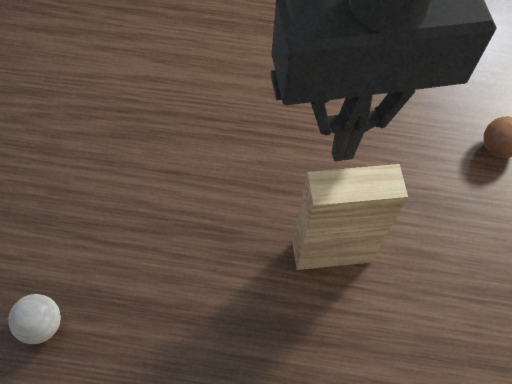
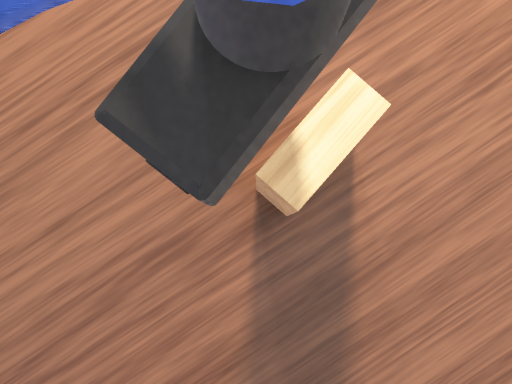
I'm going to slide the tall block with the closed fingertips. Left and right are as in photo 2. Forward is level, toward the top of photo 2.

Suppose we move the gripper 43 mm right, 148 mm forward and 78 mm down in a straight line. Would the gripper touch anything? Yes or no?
No
